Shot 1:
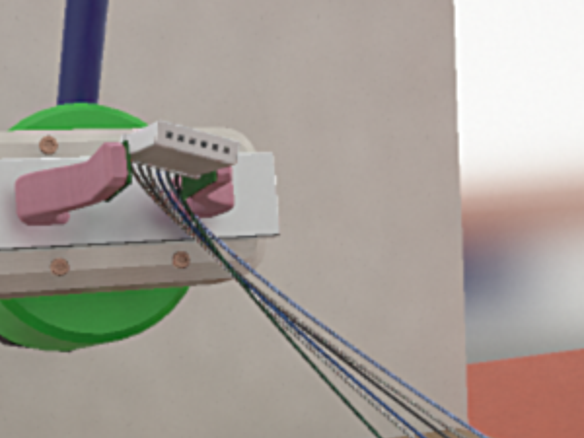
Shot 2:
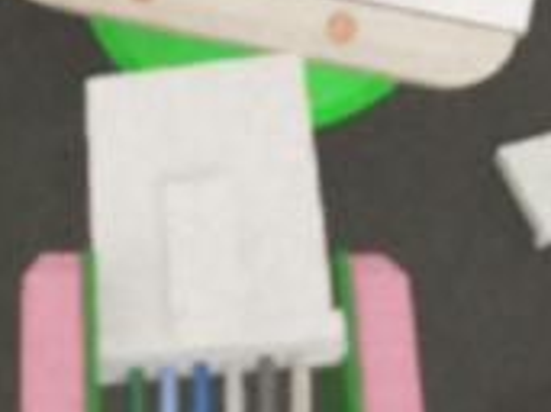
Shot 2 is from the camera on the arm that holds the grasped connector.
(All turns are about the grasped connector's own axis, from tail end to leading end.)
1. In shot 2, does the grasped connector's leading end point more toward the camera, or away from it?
Away
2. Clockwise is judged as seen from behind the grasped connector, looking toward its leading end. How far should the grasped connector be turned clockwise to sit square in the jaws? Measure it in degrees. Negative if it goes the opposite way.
15
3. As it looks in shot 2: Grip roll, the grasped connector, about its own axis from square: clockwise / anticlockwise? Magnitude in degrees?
Anticlockwise, 15°
